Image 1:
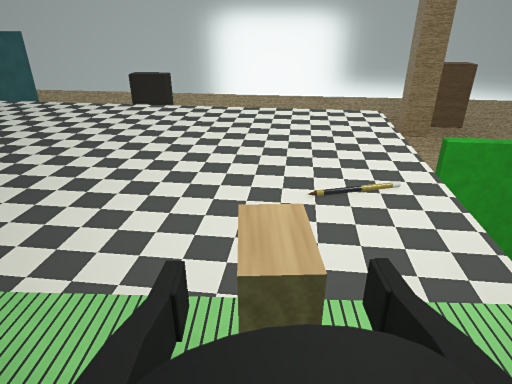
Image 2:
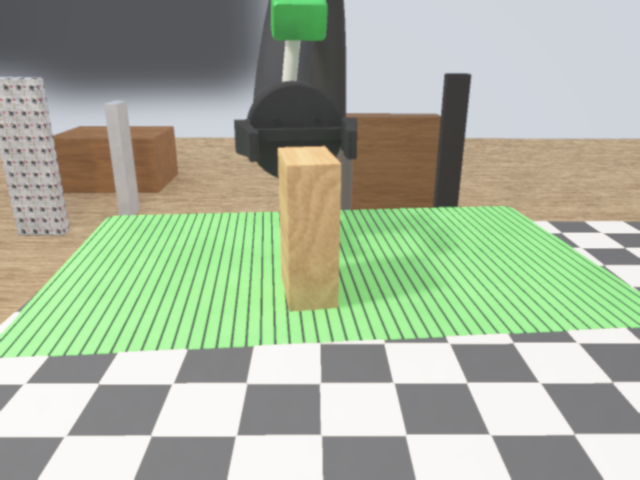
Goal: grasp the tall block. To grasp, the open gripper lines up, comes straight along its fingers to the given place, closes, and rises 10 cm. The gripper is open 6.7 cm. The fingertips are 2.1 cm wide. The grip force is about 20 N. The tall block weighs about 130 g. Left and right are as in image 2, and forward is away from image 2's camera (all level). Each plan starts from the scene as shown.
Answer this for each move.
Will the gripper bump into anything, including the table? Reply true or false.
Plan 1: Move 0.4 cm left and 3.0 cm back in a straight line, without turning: false
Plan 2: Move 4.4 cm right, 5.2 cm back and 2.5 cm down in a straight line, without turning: true
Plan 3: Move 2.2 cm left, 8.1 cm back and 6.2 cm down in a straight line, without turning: true
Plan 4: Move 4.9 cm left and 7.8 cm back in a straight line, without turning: true
